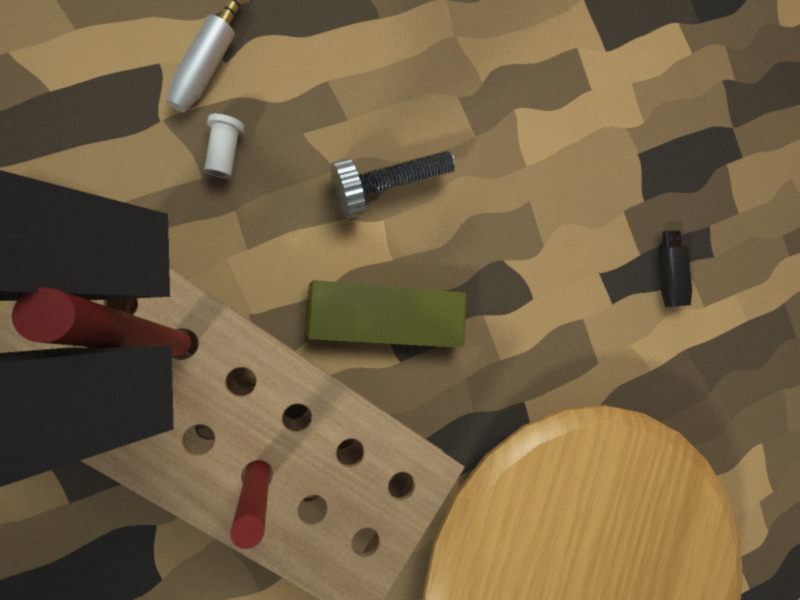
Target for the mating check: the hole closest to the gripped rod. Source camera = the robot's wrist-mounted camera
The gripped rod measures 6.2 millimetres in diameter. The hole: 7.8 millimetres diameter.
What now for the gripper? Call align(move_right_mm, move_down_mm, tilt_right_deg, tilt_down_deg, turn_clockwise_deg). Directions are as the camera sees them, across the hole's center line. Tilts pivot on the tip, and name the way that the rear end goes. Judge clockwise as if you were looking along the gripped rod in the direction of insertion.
align(0.8, 0.3, 0, 4, 0)
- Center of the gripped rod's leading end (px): (178, 343)
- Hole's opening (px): (182, 343)
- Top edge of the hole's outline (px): (182, 329)
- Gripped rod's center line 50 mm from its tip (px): (115, 329)
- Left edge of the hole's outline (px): (166, 344)
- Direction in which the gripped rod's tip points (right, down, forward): [-0.24, 0.11, 0.96]
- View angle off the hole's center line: 10.1°
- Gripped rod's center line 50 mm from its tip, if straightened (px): (116, 350)
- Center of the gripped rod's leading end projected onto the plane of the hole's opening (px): (179, 342)
